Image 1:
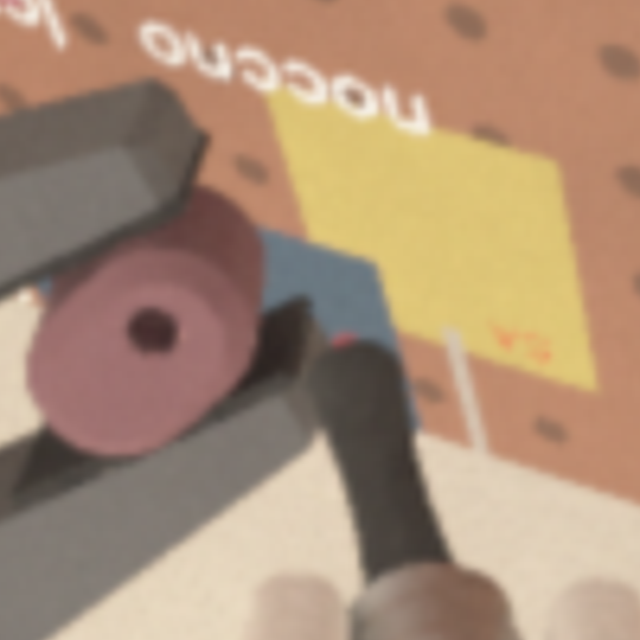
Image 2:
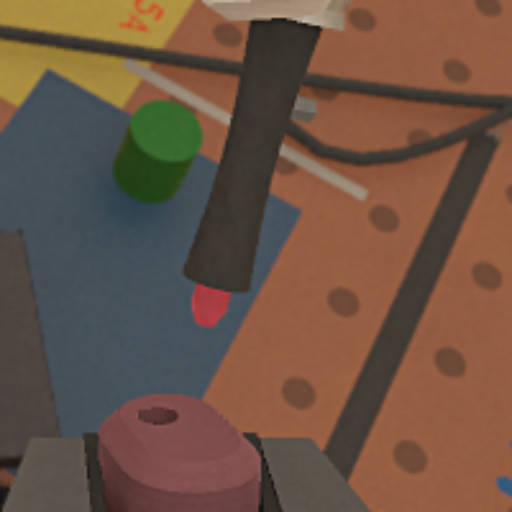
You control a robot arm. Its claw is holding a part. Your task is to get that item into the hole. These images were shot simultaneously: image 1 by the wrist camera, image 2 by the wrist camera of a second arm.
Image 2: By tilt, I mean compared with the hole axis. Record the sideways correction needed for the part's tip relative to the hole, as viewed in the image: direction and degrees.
Right, 13°
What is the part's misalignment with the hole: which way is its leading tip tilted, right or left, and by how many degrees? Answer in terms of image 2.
Left, 13 degrees
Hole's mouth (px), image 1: (153, 332)
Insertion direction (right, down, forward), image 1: [-0.03, -0.47, 0.88]
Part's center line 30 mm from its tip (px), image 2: (281, 40)
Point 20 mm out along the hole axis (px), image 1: (121, 455)
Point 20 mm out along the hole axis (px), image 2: (162, 218)
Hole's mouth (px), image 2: (158, 415)
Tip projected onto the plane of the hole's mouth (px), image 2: (202, 359)
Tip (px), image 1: (345, 345)
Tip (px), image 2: (204, 323)
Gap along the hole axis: 4.1 mm
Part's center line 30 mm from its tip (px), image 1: (418, 608)
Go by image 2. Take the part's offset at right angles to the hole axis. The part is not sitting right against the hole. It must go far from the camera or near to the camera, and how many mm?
Near to the camera, by 13.8 mm.
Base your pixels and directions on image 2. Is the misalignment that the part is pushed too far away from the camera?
Yes
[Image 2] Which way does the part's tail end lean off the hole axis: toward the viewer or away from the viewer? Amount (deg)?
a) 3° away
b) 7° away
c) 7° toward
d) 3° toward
b
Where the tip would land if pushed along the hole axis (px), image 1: (347, 321)
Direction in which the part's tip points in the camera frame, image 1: [-0.21, -0.60, 0.77]
